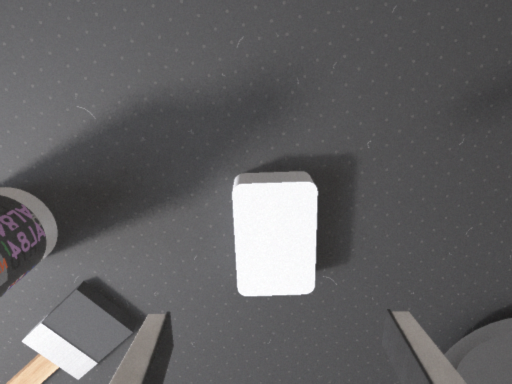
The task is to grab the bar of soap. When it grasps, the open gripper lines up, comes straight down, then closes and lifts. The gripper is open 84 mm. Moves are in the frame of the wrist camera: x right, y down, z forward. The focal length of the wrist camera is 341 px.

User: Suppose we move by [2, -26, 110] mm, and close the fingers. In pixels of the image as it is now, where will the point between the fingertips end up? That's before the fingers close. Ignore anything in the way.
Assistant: [270, 230]

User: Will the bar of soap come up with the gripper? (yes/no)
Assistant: yes

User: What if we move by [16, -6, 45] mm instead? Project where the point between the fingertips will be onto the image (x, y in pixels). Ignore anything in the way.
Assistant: [303, 281]
